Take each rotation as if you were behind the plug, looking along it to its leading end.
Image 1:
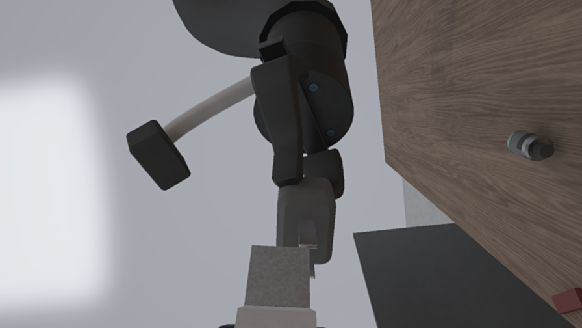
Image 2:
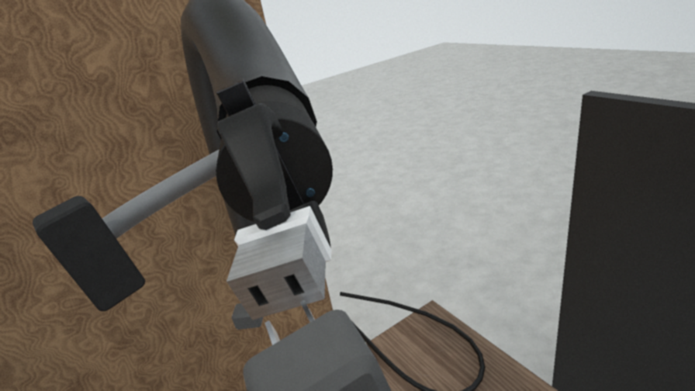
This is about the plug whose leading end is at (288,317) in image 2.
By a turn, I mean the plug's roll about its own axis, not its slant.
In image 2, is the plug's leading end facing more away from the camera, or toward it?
Away
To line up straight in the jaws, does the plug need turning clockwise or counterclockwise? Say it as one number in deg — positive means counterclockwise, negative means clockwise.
-25
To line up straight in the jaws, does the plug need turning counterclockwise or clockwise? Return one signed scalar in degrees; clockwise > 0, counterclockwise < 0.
25
